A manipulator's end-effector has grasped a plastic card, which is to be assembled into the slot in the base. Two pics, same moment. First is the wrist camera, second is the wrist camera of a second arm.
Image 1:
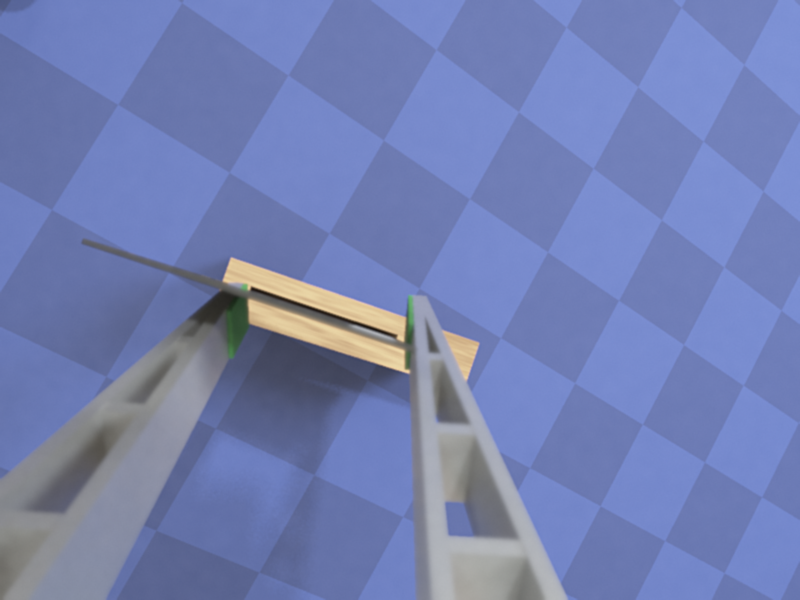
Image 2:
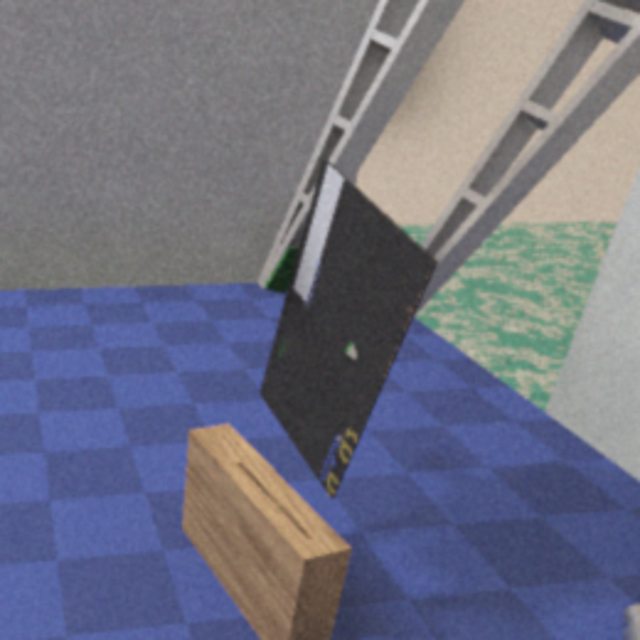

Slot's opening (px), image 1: [326, 314]
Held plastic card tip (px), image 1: [313, 312]
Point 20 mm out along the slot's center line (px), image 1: [335, 320]
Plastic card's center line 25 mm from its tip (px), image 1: [302, 310]
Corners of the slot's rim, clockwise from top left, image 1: [250, 285], [398, 334], [396, 341], [248, 292]
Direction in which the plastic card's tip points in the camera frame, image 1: [-0.04, 0.05, 1.00]
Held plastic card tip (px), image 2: [294, 443]
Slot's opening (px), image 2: [271, 497]
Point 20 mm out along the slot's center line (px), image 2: [278, 452]
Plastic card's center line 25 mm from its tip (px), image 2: [313, 388]
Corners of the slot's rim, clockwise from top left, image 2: [235, 463], [241, 462], [313, 538], [307, 539]
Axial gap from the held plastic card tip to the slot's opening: 28.7 mm
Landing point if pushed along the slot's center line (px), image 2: [282, 510]
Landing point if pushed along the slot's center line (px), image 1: [302, 305]

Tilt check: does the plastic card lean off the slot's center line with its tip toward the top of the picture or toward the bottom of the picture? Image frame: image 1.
Down

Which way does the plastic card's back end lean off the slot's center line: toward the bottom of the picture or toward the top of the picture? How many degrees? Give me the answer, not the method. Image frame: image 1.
7 degrees up

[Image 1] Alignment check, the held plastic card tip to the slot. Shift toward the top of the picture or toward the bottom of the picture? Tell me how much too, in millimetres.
3.4 mm down

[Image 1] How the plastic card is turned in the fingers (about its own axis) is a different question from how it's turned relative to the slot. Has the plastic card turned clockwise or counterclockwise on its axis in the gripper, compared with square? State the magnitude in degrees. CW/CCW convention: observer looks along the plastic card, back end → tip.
14 degrees clockwise

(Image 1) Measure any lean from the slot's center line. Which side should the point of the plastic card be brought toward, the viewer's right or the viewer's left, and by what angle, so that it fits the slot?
The viewer's left, 14°

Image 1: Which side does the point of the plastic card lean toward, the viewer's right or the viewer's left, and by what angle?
The viewer's right, 14°

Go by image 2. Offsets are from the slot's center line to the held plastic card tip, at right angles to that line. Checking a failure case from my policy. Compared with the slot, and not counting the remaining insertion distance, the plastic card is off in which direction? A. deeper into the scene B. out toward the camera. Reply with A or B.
B

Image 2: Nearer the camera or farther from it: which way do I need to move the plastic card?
Farther from it.

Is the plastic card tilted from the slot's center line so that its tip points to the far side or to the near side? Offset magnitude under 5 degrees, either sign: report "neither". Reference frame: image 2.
Far side

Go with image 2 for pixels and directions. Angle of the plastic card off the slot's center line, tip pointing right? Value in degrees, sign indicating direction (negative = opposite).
-7

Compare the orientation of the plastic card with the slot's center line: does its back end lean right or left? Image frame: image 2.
Right
